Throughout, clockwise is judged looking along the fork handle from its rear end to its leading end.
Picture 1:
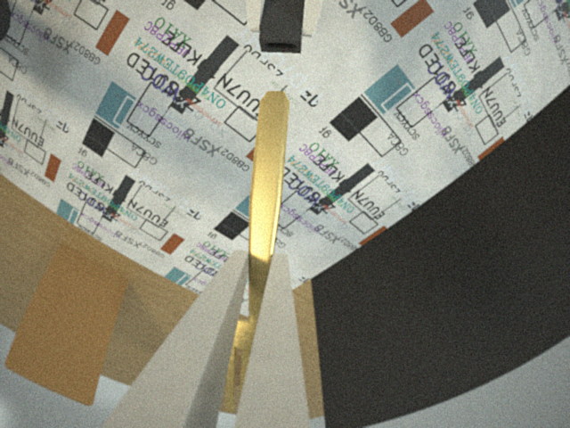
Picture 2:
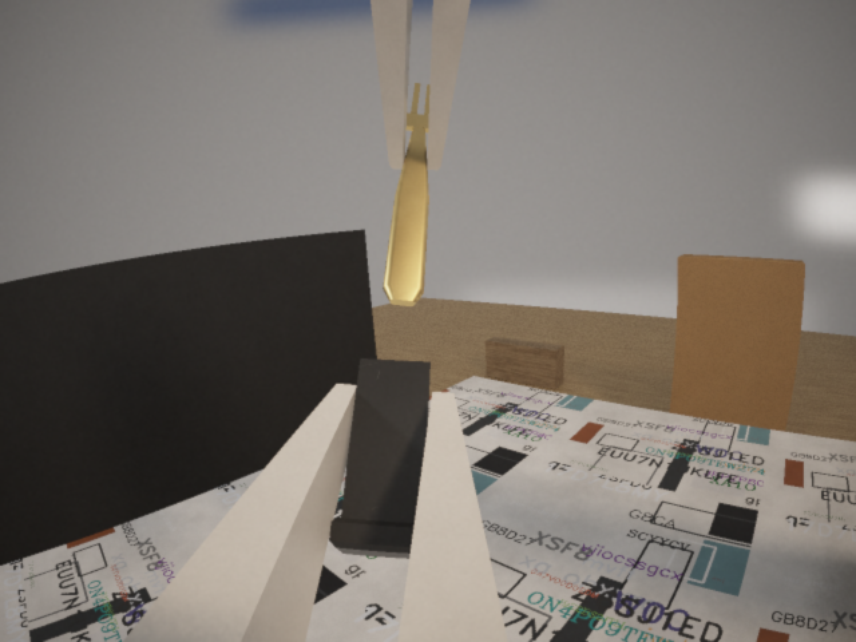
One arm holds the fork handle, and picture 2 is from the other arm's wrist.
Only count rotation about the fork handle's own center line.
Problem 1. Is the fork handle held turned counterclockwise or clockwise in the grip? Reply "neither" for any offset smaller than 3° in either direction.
Counterclockwise
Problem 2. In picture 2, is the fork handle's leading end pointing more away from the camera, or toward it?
Toward
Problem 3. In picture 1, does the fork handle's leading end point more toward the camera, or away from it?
Away
